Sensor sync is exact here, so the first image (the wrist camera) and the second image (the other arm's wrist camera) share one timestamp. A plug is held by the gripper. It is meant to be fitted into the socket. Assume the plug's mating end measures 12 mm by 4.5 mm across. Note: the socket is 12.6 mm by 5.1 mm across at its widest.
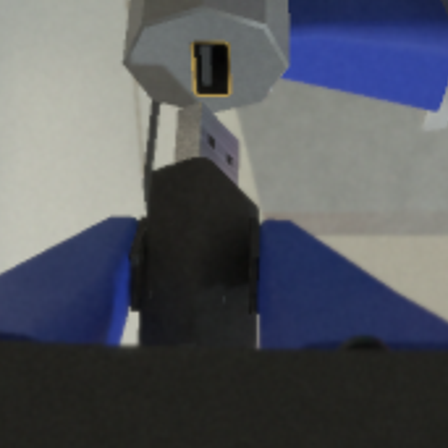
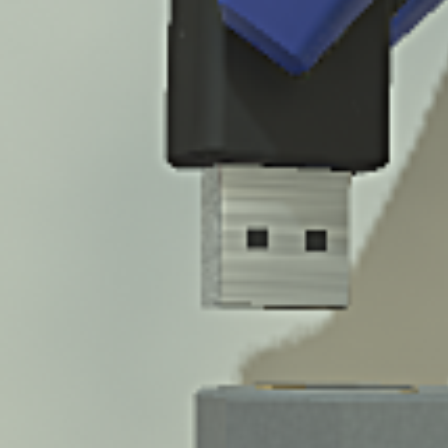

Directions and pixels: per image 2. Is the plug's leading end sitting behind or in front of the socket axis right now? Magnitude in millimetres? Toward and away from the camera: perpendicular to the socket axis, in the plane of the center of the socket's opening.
0.6 mm behind
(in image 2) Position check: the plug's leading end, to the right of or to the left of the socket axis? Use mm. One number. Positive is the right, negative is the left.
-5.5
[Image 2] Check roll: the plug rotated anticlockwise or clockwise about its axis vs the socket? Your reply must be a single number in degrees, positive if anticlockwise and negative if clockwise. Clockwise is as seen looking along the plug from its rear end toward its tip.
29
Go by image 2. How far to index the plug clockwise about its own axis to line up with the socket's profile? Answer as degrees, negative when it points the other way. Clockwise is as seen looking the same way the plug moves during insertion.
29
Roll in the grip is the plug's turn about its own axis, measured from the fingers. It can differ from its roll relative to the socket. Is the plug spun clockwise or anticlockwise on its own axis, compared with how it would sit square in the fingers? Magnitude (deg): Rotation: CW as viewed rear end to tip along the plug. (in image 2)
29° anticlockwise
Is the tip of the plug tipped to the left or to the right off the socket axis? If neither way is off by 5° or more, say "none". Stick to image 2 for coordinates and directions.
none
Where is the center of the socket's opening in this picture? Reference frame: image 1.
x=211, y=69
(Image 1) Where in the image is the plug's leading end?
x=209, y=125
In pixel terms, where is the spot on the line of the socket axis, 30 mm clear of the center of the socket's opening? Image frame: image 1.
x=203, y=237
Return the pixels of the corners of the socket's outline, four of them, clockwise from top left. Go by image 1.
x=193, y=42, x=227, y=43, x=228, y=94, x=196, y=94
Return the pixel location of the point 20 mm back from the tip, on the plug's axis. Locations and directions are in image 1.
x=204, y=236
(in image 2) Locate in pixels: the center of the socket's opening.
x=338, y=388
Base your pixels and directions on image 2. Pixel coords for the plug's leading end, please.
x=274, y=308
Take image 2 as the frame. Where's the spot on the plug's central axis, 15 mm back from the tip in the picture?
x=277, y=132
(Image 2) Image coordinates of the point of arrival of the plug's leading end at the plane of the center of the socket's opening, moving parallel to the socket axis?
x=273, y=387
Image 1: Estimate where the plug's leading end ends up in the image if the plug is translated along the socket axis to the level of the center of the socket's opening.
x=211, y=91
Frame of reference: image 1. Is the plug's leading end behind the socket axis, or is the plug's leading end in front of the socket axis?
behind
